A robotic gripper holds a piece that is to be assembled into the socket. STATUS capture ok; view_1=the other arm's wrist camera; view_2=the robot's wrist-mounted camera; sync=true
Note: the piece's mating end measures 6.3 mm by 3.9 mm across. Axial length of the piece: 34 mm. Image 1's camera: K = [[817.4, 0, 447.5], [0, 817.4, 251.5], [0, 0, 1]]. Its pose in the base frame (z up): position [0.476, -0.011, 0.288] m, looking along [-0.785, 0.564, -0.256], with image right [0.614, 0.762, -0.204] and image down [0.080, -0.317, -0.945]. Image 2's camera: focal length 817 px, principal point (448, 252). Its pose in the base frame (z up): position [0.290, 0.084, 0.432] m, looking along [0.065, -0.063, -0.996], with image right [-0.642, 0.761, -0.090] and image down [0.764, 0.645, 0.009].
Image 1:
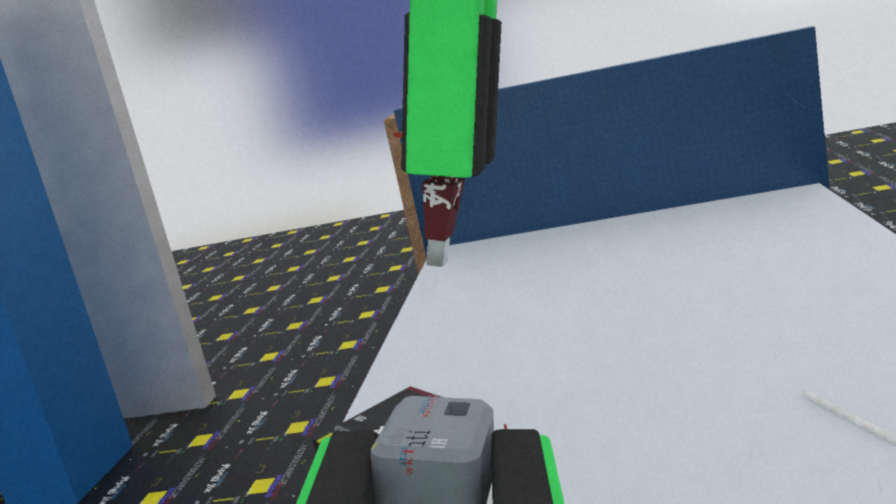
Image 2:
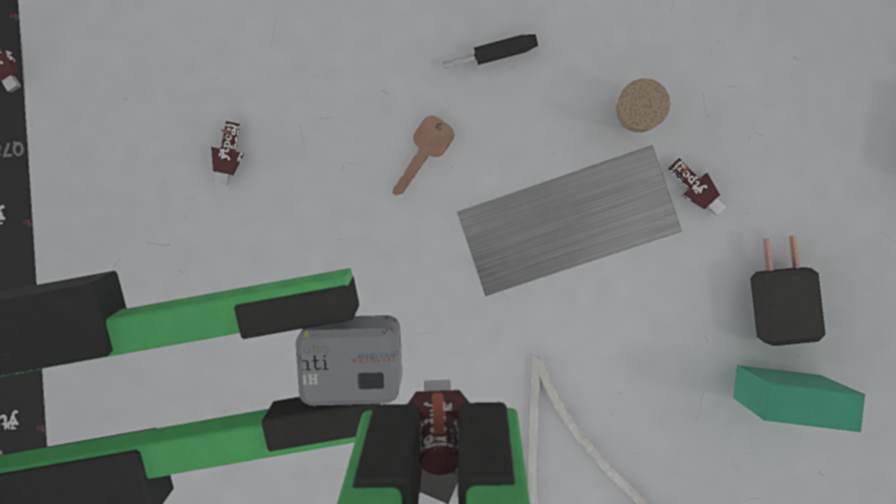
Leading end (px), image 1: (437, 263)
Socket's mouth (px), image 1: (457, 408)
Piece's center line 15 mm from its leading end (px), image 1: (442, 198)
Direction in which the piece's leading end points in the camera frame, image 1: [-0.09, 0.98, 0.20]
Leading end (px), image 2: (437, 386)
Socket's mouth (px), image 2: (370, 380)
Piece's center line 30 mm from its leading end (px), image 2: (439, 452)
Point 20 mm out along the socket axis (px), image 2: (362, 407)
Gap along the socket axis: 26.6 mm
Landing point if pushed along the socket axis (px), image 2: (439, 353)
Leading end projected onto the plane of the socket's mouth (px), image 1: (439, 374)
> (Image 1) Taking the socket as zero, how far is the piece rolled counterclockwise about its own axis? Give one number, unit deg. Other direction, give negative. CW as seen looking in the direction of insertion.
0.0
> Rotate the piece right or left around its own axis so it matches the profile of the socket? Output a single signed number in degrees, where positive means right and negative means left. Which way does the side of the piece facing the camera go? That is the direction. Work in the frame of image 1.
0.0
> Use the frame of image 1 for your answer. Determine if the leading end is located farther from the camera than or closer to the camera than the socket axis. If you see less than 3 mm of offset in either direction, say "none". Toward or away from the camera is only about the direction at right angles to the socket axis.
Farther
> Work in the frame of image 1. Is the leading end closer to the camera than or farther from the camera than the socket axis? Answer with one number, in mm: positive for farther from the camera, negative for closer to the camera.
20.0
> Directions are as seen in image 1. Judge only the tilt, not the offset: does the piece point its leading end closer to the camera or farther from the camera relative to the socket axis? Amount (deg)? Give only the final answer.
Closer, 0.7°
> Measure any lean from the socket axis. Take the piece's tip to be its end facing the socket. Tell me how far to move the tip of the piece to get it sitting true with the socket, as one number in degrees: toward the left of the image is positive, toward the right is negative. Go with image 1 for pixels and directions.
-6.4°
